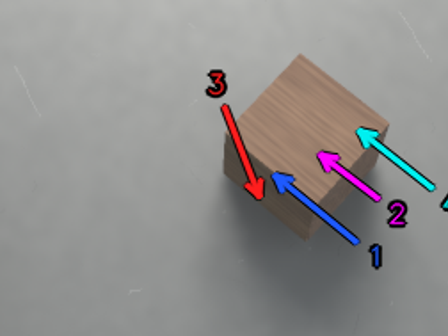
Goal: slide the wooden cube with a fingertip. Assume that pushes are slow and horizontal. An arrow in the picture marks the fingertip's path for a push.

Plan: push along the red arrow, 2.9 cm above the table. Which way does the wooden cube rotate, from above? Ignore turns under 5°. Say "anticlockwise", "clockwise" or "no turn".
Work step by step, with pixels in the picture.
The push goes from (224, 107) to (259, 196).
In the picture, it goes mostly down.
The center of mass is at (303, 149).
The push's line passes left of the center of mass.
Pushing down, left of the center of mass, turns it counterclockwise.
Answer: anticlockwise
